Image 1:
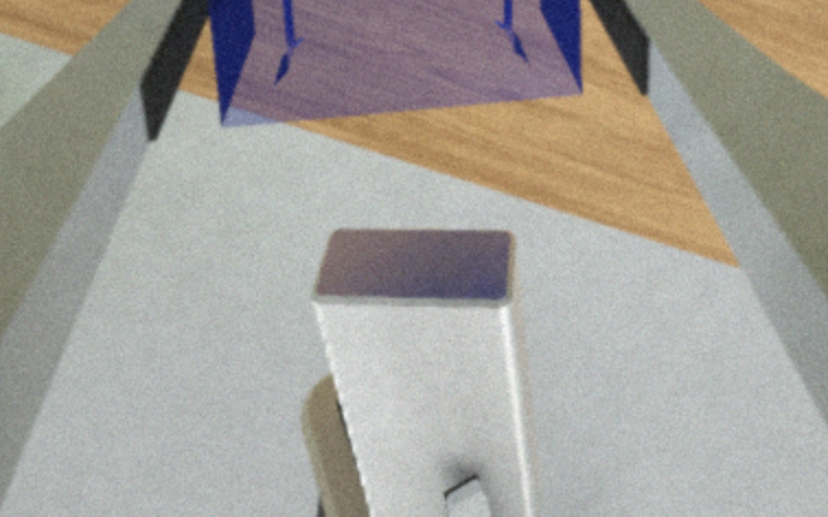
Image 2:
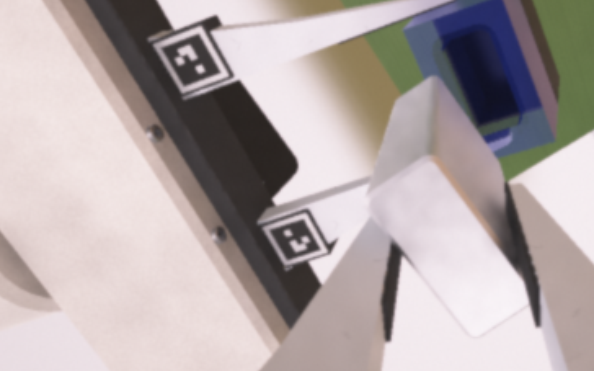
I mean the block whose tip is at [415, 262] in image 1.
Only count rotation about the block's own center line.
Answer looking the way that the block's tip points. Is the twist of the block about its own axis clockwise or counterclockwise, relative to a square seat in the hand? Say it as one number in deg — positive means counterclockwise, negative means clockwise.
+31
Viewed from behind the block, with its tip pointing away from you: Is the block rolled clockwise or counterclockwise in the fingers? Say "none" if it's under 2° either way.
counterclockwise
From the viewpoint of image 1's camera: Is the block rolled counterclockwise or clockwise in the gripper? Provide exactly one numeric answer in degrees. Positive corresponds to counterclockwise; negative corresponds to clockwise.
-31
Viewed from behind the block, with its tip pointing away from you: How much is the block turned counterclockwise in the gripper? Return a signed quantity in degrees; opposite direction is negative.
+31
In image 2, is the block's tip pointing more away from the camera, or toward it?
away
